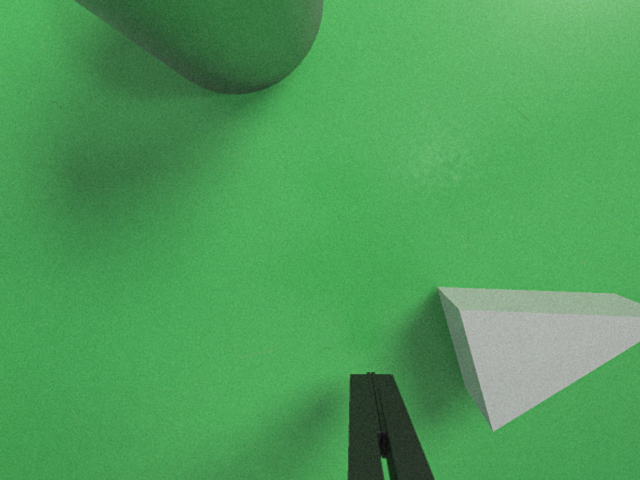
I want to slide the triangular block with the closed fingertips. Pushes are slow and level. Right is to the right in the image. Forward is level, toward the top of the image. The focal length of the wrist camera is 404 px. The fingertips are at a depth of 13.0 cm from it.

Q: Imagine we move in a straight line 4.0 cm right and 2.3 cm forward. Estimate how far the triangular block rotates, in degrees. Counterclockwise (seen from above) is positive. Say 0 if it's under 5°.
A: -27
